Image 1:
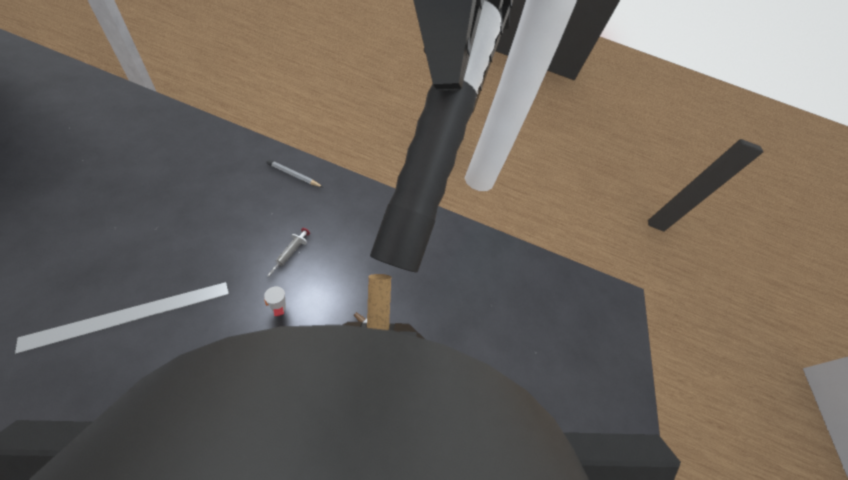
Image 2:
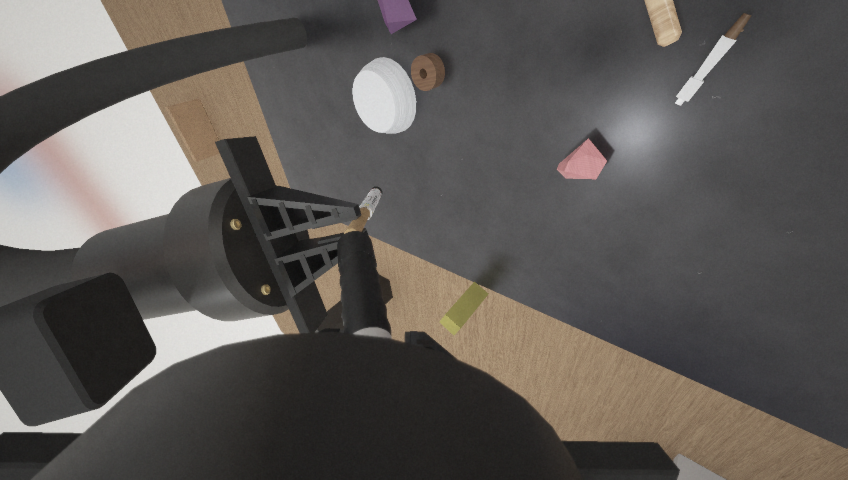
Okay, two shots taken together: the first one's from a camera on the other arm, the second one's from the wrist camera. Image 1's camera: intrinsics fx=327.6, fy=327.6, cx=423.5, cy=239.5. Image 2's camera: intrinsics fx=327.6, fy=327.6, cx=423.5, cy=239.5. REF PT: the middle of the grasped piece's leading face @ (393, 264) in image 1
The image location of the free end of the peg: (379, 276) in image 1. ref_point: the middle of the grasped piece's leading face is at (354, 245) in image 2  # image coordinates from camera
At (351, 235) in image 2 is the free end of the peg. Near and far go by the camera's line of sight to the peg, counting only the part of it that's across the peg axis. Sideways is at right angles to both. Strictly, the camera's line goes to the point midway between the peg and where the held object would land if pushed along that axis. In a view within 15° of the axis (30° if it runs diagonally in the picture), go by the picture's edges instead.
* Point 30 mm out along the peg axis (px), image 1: (383, 173)
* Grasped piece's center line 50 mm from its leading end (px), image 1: (448, 107)
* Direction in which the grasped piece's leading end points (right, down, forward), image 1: [-0.33, 0.94, -0.03]
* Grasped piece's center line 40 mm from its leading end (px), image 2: (363, 308)
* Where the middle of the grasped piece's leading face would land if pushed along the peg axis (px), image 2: (356, 242)
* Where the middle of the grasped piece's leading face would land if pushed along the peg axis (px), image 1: (393, 276)

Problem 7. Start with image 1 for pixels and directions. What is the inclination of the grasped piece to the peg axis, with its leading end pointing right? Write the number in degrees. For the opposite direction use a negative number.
-17

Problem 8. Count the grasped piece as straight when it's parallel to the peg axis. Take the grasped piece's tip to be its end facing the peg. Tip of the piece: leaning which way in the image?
Left

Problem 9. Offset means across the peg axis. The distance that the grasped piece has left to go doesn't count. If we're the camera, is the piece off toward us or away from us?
away from us

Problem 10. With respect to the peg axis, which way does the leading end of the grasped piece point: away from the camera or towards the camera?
Towards

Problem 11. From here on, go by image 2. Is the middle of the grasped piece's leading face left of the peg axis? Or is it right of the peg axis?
Right

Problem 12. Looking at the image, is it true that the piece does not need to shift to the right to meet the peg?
Yes
